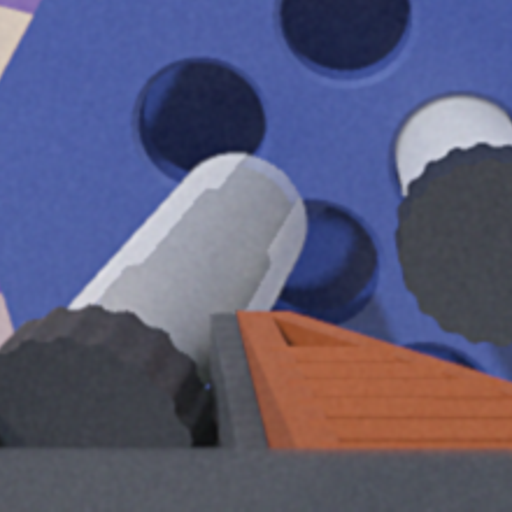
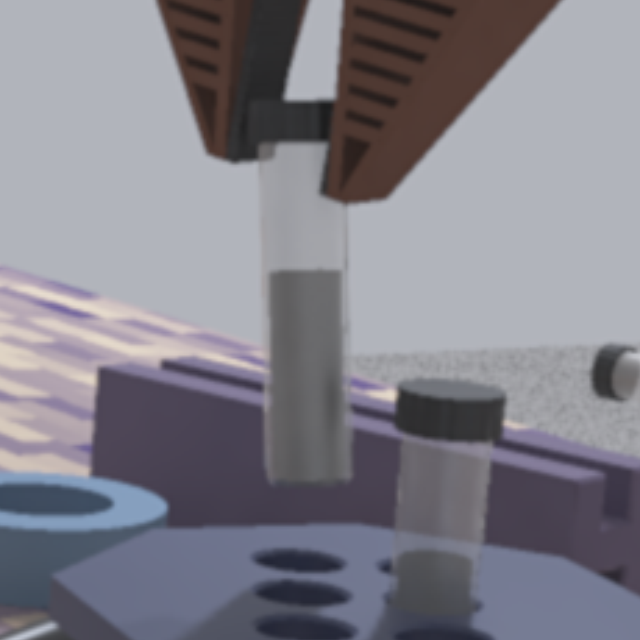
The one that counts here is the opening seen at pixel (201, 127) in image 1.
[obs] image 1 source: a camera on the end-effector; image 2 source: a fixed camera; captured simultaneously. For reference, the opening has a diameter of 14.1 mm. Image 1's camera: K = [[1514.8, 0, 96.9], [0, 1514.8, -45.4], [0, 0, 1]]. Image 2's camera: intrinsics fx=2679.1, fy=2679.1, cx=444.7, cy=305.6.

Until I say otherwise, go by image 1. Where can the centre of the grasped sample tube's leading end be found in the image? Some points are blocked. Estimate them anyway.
(241, 217)

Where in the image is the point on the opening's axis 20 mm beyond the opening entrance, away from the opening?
(185, 171)

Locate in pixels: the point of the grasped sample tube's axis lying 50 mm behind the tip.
(106, 411)

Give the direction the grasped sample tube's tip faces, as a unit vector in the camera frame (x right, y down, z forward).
[0.28, -0.10, 0.96]

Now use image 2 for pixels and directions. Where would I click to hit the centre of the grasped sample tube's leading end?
(309, 481)

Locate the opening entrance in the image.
(298, 560)

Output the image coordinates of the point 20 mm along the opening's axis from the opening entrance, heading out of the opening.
(309, 436)

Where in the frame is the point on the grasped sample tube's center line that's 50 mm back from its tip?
(302, 156)

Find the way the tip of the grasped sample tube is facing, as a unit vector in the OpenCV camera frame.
[0.02, 1.00, 0.07]

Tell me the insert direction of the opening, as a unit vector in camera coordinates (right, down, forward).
[-0.09, 0.99, 0.14]

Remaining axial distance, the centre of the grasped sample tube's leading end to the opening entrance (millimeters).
14 mm

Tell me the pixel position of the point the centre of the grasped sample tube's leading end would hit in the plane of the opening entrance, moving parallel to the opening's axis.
(302, 573)

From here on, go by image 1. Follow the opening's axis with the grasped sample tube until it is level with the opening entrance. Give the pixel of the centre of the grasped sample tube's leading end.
(248, 180)

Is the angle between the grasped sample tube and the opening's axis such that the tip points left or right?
right

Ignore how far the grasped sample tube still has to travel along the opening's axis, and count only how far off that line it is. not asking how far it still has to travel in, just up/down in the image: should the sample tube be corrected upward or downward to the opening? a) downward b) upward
b
